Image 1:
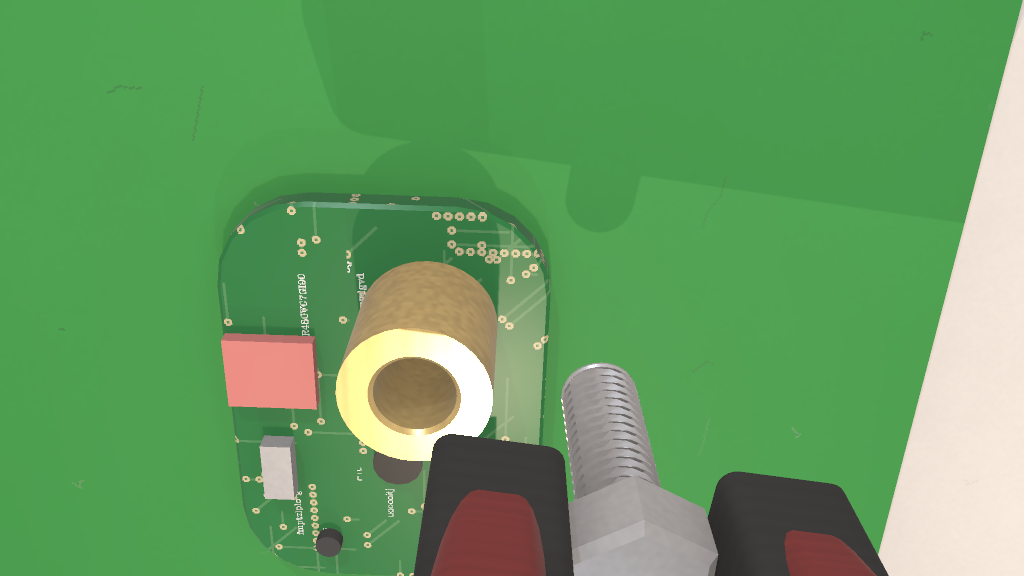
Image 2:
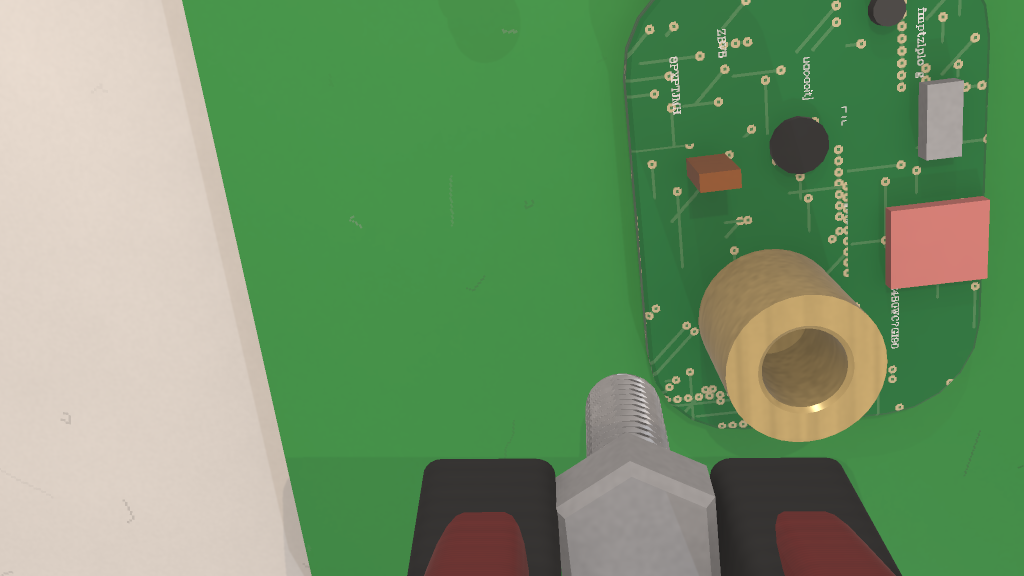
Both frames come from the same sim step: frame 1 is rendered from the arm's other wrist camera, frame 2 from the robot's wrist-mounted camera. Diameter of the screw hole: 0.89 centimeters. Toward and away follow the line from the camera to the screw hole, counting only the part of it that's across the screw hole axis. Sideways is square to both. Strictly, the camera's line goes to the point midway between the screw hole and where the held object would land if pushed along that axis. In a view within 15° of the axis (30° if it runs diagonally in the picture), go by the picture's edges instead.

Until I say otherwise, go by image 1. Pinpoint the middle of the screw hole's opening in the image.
(414, 397)

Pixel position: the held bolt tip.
(598, 392)

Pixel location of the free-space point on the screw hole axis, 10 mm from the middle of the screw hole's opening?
(403, 453)

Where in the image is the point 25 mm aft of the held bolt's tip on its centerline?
(632, 569)

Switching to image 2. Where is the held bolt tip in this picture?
(622, 406)

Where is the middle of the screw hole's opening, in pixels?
(806, 370)

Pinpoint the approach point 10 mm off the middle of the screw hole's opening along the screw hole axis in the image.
(835, 413)

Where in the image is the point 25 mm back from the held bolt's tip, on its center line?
(636, 531)

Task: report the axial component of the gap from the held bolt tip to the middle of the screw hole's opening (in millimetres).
0.4 mm

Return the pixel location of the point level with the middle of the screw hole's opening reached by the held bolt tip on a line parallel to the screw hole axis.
(622, 405)

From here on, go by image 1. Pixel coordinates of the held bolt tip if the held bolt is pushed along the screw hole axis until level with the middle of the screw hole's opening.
(598, 390)

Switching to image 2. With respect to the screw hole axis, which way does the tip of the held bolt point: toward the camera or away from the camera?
away

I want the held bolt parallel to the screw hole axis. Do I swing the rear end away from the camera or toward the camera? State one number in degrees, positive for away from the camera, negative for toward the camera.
4

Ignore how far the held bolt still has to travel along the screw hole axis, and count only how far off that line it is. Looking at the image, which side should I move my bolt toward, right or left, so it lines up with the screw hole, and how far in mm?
Right, 18.9 mm

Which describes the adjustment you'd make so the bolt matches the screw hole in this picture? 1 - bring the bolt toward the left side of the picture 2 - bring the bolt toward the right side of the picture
2

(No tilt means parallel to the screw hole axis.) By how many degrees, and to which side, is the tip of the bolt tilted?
2° to the right

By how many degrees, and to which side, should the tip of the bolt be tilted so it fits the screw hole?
2° to the left
